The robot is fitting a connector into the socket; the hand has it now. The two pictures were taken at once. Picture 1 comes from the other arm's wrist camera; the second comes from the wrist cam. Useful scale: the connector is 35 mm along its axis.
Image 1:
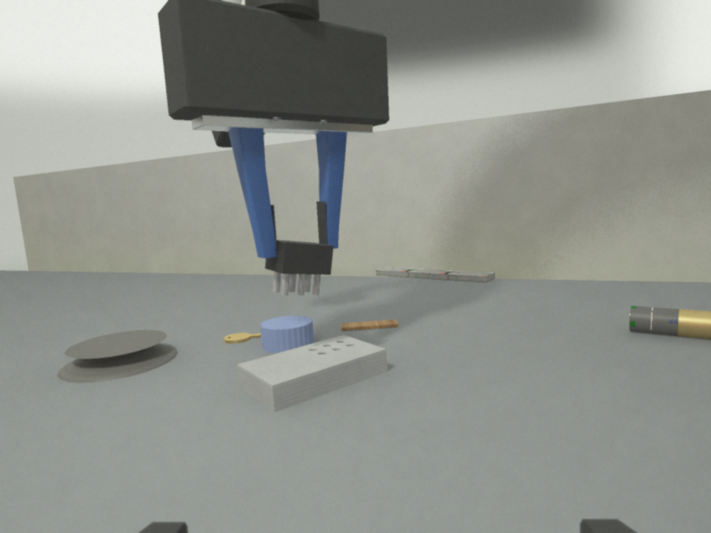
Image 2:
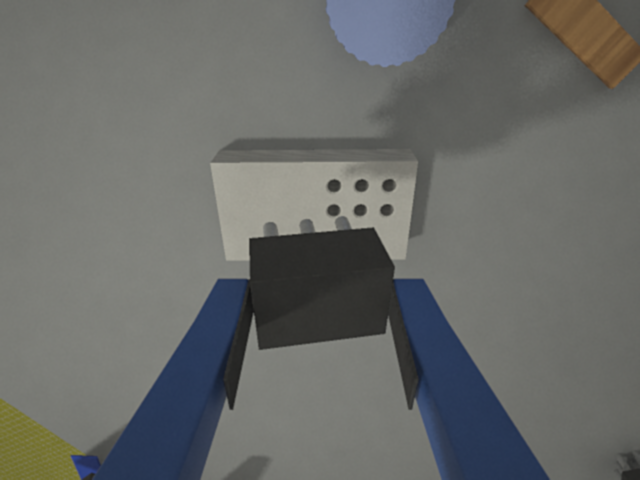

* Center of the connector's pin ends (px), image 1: [296, 293]
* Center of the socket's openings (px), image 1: [331, 346]
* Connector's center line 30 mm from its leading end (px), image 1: [300, 249]
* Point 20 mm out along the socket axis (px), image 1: [329, 319]
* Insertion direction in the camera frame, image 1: [0.06, 0.99, 0.14]
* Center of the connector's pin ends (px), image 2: [306, 239]
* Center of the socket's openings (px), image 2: [361, 198]
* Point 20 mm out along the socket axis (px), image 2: [365, 220]
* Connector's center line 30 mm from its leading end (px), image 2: [321, 299]
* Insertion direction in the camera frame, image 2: [0.00, -0.52, 0.85]
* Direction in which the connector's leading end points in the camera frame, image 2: [-0.17, -0.55, 0.82]
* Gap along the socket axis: 42.4 mm
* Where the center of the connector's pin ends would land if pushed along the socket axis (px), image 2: [309, 189]
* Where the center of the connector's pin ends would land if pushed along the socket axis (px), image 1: [300, 353]
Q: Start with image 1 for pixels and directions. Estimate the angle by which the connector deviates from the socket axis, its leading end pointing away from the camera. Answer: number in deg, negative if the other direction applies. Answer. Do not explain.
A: -3
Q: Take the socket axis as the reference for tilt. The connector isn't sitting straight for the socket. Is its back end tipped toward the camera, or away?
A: Away
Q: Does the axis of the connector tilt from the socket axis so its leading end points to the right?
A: No
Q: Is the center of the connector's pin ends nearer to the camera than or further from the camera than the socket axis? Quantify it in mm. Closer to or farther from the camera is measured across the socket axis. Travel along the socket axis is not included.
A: Nearer, 7.9 mm
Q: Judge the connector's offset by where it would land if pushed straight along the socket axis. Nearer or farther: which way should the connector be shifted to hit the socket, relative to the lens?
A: Farther
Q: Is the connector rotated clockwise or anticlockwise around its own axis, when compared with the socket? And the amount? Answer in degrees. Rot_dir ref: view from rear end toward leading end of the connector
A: 0 degrees
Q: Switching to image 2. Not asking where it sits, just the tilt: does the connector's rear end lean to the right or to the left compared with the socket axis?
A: Right
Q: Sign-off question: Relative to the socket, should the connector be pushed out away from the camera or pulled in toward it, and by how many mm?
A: Out away from the camera, 6.7 mm
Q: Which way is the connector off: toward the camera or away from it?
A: Toward the camera, 6.7 mm.
